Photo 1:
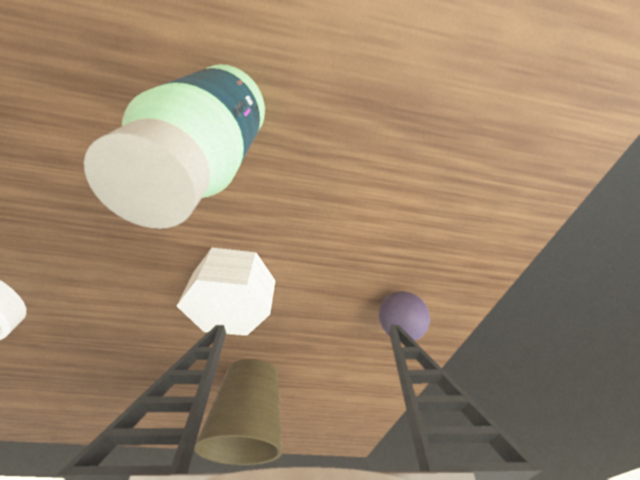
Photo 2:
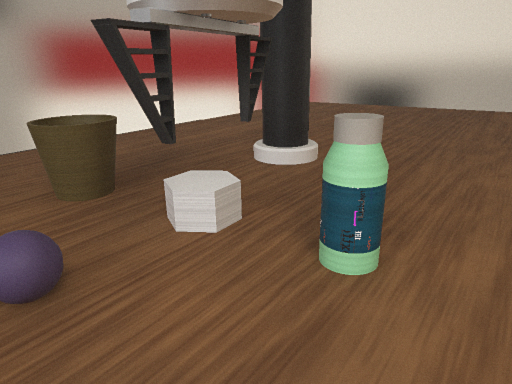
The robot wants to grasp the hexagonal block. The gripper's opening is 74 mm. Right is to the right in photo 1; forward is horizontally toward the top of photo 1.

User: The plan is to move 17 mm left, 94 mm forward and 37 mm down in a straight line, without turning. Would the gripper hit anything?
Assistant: Yes
